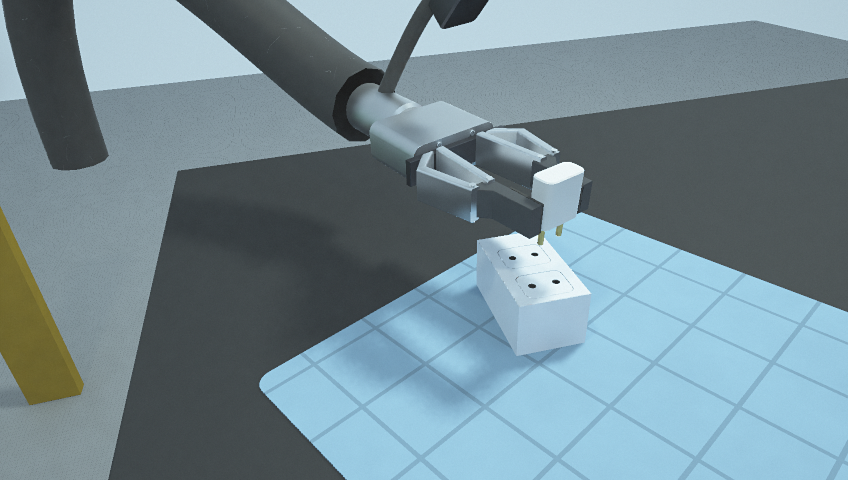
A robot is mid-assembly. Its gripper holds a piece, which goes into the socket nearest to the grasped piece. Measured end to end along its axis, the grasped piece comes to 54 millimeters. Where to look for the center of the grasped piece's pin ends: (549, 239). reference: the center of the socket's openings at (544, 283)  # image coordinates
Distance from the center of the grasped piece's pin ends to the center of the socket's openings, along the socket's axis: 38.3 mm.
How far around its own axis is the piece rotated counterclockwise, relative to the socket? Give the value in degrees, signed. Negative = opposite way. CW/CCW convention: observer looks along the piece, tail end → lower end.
+24
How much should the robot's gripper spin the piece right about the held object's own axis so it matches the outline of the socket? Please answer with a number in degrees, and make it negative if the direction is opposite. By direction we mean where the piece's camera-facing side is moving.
-24
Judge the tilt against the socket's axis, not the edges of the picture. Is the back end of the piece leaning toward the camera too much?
Yes
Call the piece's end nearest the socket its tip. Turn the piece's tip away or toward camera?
toward
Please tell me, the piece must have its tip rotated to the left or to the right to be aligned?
To the right.
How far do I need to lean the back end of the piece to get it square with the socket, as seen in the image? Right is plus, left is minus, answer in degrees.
-3°
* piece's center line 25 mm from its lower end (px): (553, 209)
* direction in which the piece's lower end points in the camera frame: [0.00, 0.83, 0.55]
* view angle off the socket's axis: 55°
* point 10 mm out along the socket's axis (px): (545, 272)
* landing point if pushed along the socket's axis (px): (545, 283)
